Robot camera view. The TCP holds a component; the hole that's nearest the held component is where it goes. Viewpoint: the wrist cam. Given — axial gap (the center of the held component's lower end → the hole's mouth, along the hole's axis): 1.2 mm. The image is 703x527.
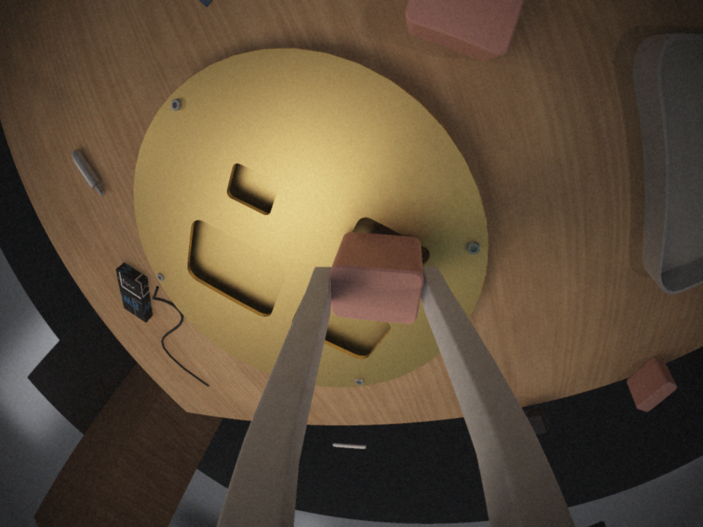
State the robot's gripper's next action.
Swing the component's back end 3.1° left, pivoting on its leading end. Twist it 24.3° clockwise, as seen from its back end. Shift the component 1.4 mm right and 1.3 mm to the near side. Then push it straight in.
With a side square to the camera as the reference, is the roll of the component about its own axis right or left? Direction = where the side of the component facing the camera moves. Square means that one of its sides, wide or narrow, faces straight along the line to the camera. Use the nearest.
Left
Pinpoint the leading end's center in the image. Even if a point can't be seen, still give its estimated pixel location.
(380, 258)
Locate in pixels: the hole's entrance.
(384, 256)
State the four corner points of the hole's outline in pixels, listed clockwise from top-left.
(361, 213), (433, 252), (403, 293), (337, 259)
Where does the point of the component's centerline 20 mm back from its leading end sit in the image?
(377, 282)
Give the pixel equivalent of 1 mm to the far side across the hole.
1.7
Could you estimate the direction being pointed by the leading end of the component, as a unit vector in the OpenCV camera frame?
[0.15, -0.53, 0.83]
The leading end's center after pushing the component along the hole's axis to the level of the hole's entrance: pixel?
(380, 257)
